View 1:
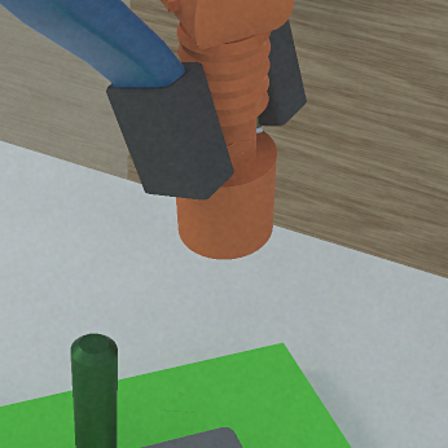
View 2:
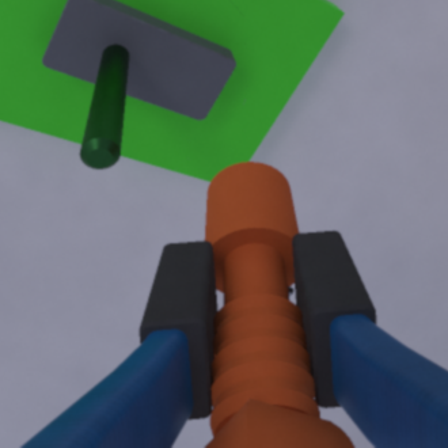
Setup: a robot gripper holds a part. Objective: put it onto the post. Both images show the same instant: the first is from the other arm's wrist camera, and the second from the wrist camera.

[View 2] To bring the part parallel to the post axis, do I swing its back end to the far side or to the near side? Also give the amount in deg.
Far side, 1°
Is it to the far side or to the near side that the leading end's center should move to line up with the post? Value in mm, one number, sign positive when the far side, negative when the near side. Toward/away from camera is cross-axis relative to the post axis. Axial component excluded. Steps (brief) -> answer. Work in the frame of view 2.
View 2: leading end at (248, 194), post at (99, 158)
View 1: leading end at (225, 227), post at (93, 343)
Let g be the gap along the axis, d the offset away from view 2's camera, and s the offset to the right in view 2
s ≈ 37.9 mm
In view 2 it looks 6.4 mm out along the axis: 0.63 g + 0.75 d - 0.19 s = 6.4
In view 1 it looks 26.3 mm out along the axis: 0.72 g - 0.5 d + 0.49 s = 26.3
Solving: g = 14.7 mm, d = 5.8 mm
Final answer: -5.8
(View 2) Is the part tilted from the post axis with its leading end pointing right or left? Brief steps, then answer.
Leading end at (248, 194)
50 mm back along its center line: (266, 435)
If it were straight, that would be at (317, 430)
The difference has a component of 51.4 px left
At about 6.46 px/mm, that's 51.4 / 6.46 = 8.0 mm
Its back end leans asin(8.0 / 50) = 9° that way, so its leading end points right
Final answer: Right
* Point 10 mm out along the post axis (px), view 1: (93, 310)
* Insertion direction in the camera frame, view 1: [-0.03, 0.68, 0.74]
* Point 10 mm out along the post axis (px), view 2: (95, 185)
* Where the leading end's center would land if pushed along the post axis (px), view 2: (238, 157)
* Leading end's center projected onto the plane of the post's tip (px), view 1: (218, 276)
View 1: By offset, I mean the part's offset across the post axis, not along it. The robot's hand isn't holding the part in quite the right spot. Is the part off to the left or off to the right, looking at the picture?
It's off to the right.
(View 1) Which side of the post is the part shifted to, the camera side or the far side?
The far side, 25.9 mm.
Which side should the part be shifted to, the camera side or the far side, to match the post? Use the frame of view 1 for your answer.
The camera side, 25.9 mm.
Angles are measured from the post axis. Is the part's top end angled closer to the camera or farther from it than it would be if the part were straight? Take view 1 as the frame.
It's angled closer to the camera.
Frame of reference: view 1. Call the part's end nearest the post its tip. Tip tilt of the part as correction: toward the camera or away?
As correction, the tip should be tilted 7° toward the camera.
